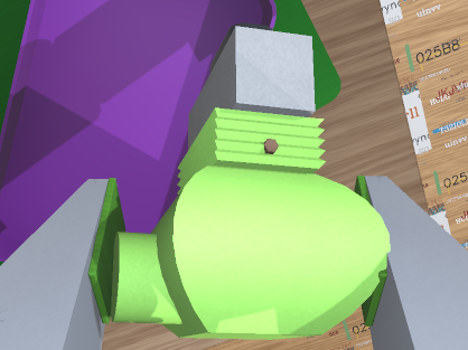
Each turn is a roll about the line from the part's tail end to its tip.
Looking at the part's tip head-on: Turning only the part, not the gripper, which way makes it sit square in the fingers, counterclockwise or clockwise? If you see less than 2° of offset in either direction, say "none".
Clockwise
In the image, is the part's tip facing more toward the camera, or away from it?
Away
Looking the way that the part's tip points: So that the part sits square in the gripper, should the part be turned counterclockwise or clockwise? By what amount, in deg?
17° counterclockwise
